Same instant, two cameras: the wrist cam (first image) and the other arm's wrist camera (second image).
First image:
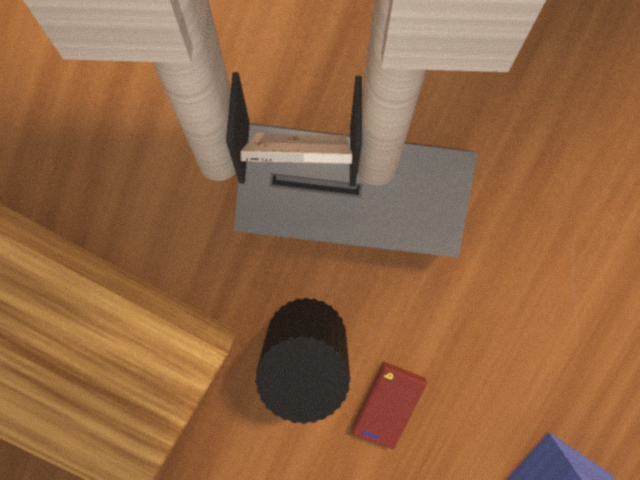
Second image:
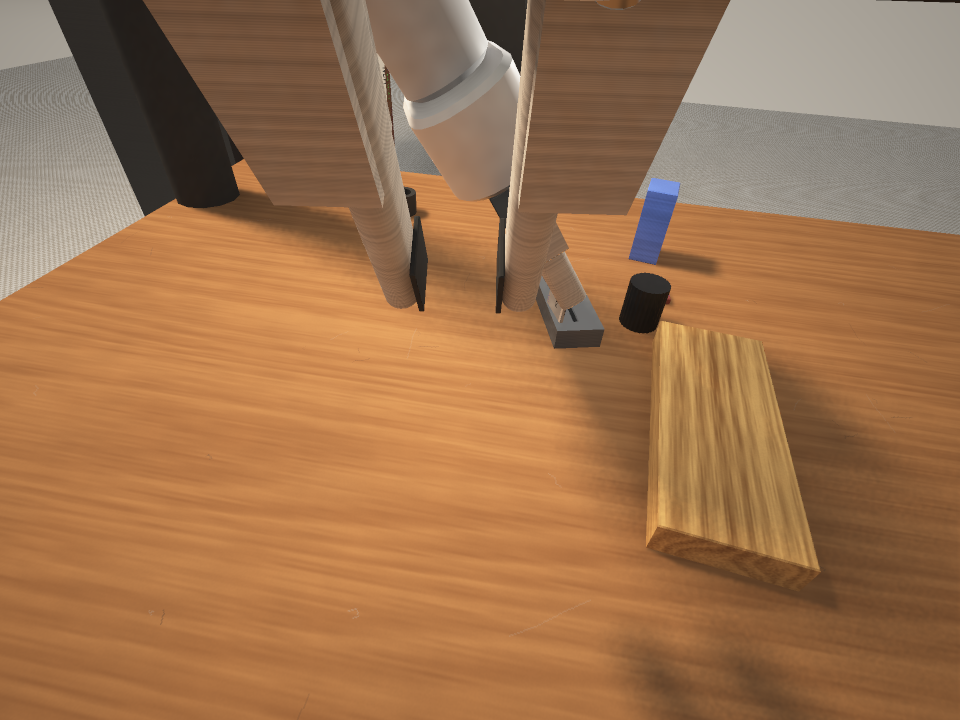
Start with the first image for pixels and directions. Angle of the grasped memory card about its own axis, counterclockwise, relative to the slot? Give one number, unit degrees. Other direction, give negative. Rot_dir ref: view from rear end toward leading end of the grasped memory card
5.3
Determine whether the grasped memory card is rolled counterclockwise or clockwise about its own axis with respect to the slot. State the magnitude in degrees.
counterclockwise, 5.3°
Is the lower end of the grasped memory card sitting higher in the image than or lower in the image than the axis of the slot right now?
higher
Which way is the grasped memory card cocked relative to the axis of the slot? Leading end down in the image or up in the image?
up
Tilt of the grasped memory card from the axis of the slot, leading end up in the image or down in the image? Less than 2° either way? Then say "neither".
up
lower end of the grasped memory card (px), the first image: [300, 137]
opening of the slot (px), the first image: [315, 185]
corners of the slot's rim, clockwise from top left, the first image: [272, 175], [360, 185], [358, 195], [271, 185]
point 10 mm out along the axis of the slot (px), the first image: [315, 190]
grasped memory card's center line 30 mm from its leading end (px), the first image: [296, 156]
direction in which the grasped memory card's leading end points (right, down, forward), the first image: [-0.02, -0.31, 0.95]
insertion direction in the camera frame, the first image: [0.00, -0.23, 0.97]
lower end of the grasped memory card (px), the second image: [554, 312]
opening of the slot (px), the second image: [570, 309]
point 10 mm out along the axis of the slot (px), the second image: [573, 296]
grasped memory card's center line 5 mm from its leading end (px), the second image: [556, 305]
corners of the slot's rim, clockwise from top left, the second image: [563, 299], [567, 299], [577, 321], [573, 321]
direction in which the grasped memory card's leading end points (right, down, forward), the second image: [-0.13, 0.77, 0.62]
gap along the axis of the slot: 2 mm
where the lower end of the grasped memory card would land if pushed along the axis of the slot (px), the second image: [553, 315]
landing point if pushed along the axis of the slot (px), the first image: [301, 137]
